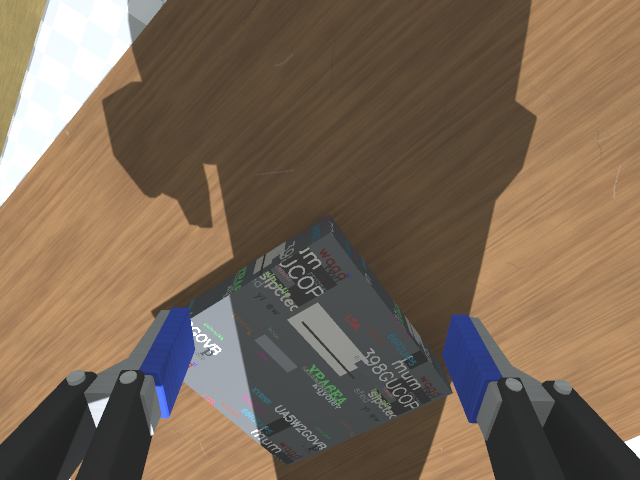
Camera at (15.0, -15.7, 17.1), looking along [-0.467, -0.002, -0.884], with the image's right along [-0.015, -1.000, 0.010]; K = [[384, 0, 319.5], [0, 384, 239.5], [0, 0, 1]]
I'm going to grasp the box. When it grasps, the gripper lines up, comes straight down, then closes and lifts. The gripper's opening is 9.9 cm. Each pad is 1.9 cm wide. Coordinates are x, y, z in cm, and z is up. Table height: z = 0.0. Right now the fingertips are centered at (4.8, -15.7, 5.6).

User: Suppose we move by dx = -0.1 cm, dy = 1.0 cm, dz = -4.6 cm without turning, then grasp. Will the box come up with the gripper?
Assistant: No

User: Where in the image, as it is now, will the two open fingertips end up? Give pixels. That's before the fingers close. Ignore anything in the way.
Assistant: (199, 267) and (398, 273)
